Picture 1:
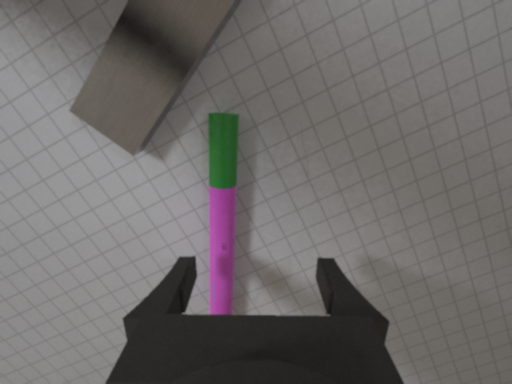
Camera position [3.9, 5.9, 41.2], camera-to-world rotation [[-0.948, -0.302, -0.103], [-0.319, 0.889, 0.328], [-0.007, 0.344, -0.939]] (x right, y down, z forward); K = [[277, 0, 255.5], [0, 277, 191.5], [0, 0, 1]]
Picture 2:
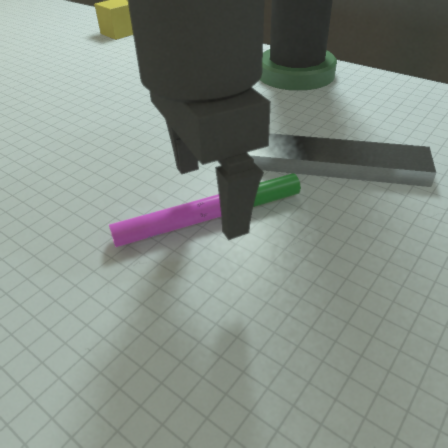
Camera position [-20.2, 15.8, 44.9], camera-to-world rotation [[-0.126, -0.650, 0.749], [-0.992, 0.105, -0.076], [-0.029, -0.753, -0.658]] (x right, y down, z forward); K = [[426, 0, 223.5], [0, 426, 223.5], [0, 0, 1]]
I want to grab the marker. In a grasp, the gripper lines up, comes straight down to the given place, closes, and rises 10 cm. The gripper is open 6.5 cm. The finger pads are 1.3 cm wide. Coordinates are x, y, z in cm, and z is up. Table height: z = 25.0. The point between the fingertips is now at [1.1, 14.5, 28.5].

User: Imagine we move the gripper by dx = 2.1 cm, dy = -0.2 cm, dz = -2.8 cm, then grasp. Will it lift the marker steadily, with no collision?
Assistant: Yes.

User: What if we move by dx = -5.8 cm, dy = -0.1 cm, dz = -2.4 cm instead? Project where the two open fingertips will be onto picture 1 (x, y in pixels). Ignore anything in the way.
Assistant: [291, 267] and [392, 269]

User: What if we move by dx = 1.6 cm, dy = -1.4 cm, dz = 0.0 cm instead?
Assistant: [173, 236] and [298, 237]

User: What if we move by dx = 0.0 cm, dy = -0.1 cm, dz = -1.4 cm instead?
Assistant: [202, 249] and [312, 251]
